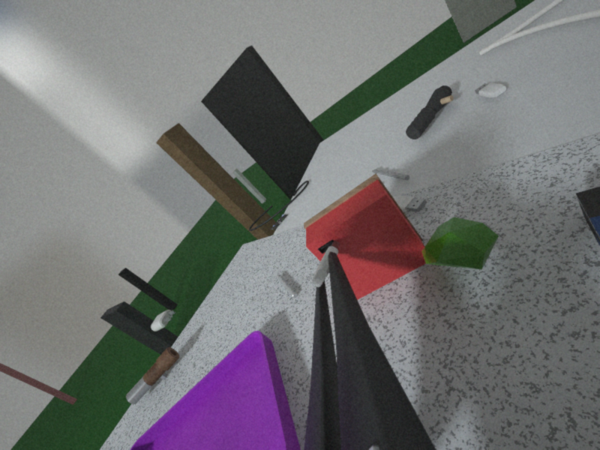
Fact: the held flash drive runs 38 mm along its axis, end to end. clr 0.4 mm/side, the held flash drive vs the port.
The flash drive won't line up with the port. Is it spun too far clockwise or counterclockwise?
It's spun 29° too far counterclockwise.

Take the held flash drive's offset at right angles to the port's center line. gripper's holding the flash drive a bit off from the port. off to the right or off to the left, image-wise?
to the right

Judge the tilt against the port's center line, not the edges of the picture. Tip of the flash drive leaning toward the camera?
No

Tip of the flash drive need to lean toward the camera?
Yes

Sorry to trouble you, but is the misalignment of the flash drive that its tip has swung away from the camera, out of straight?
Yes

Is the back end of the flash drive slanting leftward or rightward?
It slants leftward.

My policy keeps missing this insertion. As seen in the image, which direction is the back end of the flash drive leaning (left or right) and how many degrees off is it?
Left, 16 degrees
